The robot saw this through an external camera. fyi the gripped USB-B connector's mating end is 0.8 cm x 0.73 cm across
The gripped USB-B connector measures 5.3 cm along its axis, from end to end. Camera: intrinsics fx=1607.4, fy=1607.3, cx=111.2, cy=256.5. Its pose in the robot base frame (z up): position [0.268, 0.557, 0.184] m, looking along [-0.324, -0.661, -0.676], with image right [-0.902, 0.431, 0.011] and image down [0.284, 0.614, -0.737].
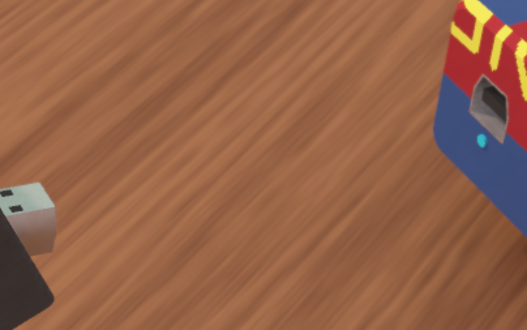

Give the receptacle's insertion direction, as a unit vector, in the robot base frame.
[-1.00, 0.00, 0.00]
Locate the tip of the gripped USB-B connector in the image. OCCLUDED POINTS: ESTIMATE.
(45, 214)
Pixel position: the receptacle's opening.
(490, 106)
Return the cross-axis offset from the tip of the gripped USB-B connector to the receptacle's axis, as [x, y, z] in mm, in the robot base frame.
[0.0, 4.4, -1.1]
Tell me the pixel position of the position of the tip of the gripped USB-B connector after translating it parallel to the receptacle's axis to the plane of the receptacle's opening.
(475, 85)
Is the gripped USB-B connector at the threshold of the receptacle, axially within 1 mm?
No
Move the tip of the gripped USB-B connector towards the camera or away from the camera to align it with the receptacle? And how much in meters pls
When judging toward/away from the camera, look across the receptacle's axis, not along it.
Towards, 0.002 m
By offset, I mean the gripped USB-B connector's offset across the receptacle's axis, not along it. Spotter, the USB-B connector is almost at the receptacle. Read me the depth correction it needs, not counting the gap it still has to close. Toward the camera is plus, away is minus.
+2 mm
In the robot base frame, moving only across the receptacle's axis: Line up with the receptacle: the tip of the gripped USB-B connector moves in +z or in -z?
-z
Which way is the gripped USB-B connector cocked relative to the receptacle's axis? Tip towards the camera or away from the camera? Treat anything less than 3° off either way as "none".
Away
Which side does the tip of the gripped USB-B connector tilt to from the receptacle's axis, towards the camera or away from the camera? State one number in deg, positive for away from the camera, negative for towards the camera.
5
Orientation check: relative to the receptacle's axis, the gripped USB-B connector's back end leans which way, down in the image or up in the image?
Up
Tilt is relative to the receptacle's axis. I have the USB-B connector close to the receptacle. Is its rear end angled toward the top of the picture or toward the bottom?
Top
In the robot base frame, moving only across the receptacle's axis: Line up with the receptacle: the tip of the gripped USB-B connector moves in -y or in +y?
+y
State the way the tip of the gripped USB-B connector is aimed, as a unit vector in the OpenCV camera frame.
[0.89, -0.18, 0.41]
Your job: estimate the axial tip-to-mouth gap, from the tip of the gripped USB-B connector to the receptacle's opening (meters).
0.073 m
